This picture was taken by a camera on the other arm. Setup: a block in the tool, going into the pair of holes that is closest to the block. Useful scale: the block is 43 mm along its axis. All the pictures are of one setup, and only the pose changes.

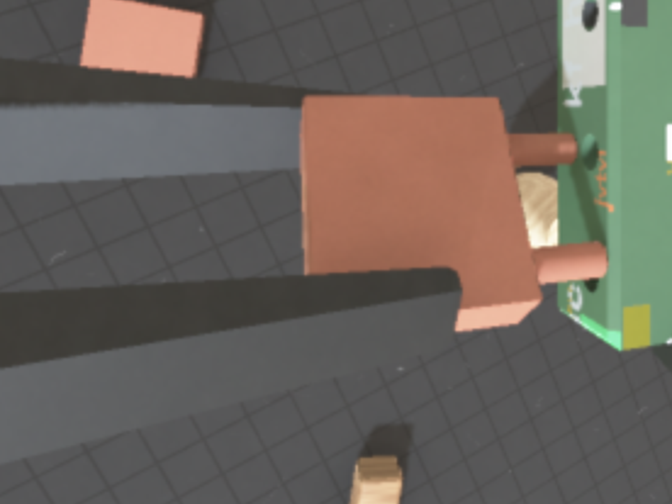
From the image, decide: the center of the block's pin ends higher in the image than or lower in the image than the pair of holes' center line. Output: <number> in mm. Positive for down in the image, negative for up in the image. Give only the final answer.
-1.9
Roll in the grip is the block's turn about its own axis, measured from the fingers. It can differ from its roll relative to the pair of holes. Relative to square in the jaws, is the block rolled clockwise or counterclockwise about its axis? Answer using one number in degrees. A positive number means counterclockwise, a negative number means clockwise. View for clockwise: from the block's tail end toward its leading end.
-24
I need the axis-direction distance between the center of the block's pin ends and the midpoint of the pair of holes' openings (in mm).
0.2 mm

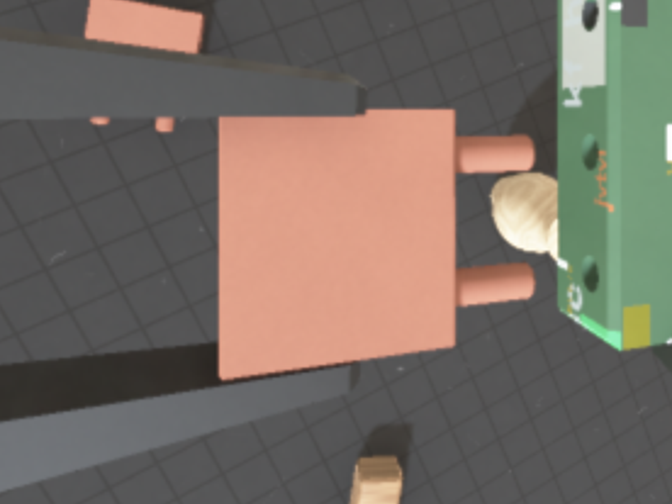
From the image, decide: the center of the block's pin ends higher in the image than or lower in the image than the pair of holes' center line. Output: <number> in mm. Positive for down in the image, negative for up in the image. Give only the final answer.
-0.2
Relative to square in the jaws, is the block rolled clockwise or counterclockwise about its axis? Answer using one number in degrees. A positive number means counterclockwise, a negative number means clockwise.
10
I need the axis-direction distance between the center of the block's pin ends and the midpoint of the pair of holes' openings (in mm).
10.3 mm

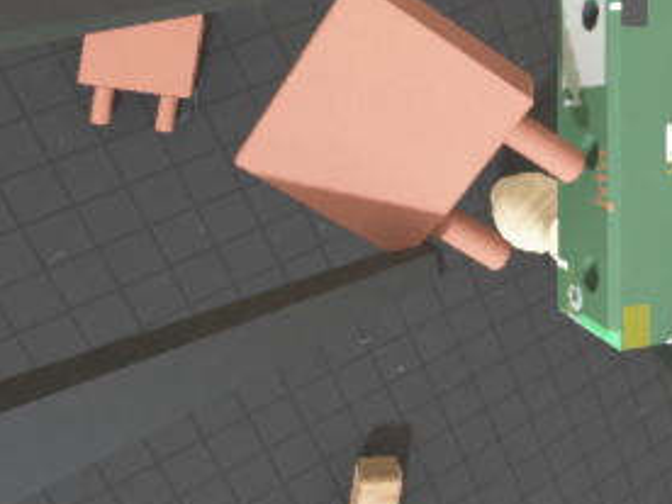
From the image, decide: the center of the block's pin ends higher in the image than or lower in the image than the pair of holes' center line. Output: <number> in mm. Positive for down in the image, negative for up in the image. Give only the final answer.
-0.3
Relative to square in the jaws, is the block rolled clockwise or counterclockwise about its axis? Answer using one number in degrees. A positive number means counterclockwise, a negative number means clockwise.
-23
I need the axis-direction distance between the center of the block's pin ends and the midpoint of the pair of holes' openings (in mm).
7.5 mm

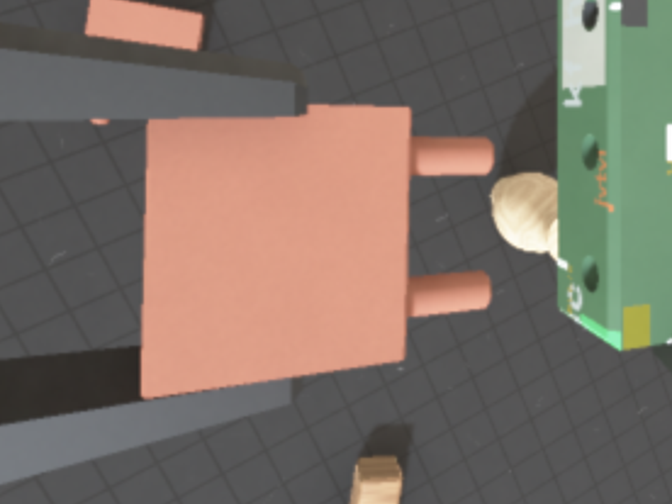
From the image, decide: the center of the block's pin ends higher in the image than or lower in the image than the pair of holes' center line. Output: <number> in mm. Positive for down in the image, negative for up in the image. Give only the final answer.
0.3
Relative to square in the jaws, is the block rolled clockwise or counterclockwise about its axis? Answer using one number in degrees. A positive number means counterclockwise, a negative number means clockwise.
16
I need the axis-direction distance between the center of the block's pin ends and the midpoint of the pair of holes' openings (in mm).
17.8 mm

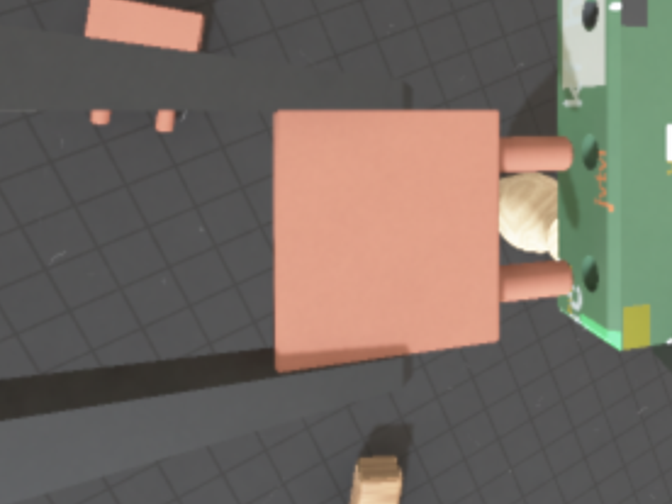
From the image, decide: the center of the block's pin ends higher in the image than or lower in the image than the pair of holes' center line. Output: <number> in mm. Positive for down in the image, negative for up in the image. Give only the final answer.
0.0
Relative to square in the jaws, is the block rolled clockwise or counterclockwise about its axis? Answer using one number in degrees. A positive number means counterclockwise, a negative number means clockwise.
0
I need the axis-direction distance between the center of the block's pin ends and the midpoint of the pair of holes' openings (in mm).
3.9 mm
